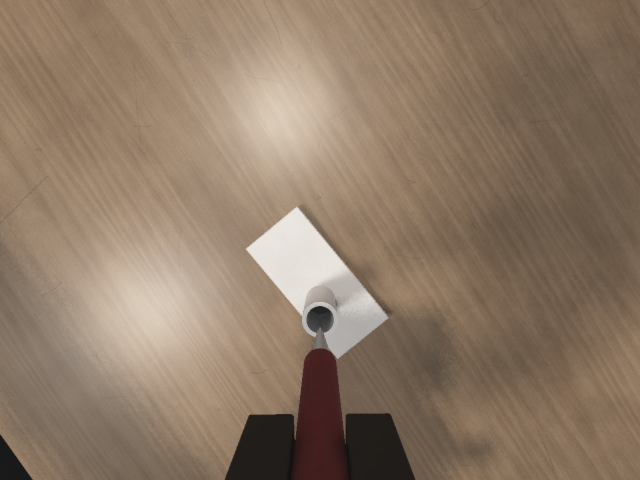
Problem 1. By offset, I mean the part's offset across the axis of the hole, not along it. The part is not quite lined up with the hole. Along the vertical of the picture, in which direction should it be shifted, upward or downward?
Downward
